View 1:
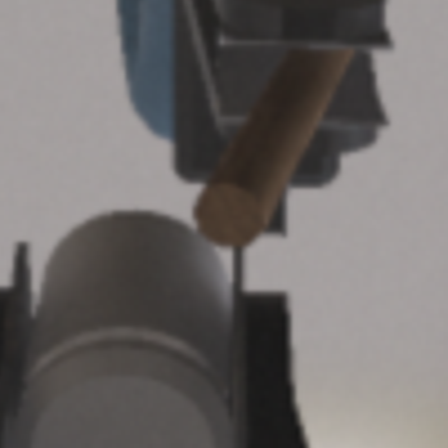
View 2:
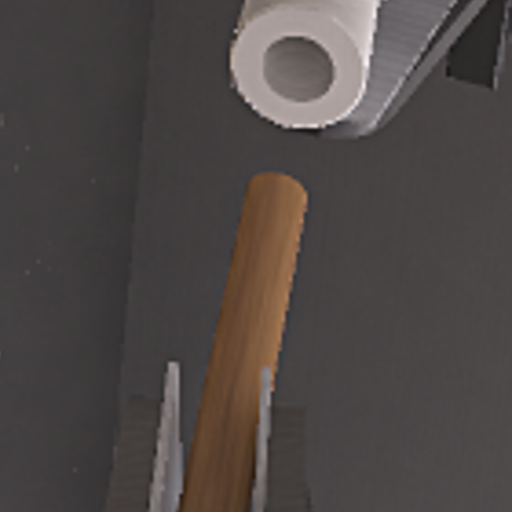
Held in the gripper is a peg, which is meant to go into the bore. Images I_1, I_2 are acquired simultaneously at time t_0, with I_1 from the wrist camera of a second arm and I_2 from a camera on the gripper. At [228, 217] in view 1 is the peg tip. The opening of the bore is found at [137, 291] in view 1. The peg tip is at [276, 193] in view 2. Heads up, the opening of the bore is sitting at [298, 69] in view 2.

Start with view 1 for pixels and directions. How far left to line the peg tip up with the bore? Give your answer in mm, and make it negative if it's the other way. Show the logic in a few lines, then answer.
Tip at [228, 217], bore at [137, 291]
Gap along the axis ≈ 15.2 mm
Pushed straight in, it lands at [229, 288]
Its miss has a component of 92.6 px right
Scale that way ≈ 10.6 px/mm
Offset = 92.6 / 10.6 = 8.7 mm
Answer: 8.7
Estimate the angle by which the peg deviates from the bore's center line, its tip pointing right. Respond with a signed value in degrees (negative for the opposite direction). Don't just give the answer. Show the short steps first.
Tip at [228, 217]
30 mm back along its center line: [290, 106]
If it were straight, that would be at [226, 105]
The difference has a component of 64.0 px right
At about 8.39 px/mm, that's 64.0 / 8.39 = 7.6 mm
Its tail end leans asin(7.6 / 30) = 15° that way, so its tip points left
Answer: -15
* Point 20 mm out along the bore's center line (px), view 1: [144, 199]
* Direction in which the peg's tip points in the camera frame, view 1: [-0.14, 0.52, -0.84]
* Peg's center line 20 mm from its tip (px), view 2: [250, 323]
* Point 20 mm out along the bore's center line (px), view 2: [278, 155]
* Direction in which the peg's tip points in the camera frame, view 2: [0.08, -0.86, 0.50]
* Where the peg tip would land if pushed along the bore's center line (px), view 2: [291, 128]
